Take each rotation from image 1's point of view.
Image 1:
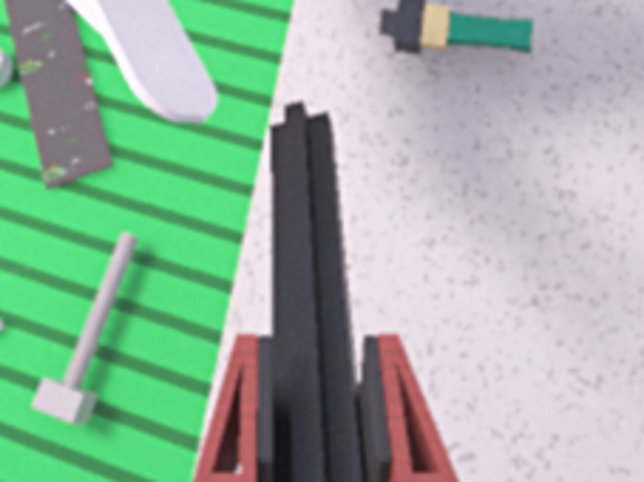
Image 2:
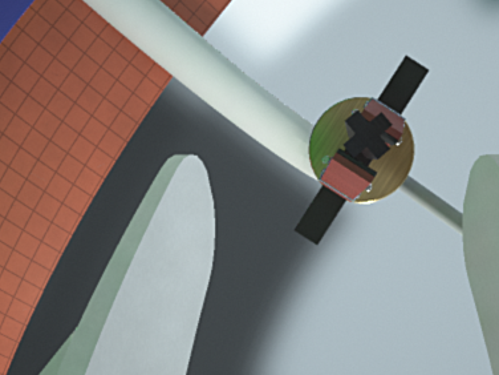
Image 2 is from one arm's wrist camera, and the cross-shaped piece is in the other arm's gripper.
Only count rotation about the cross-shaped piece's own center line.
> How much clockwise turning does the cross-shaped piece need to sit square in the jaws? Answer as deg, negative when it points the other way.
+17
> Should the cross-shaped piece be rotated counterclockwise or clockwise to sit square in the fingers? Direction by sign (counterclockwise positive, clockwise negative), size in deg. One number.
-17
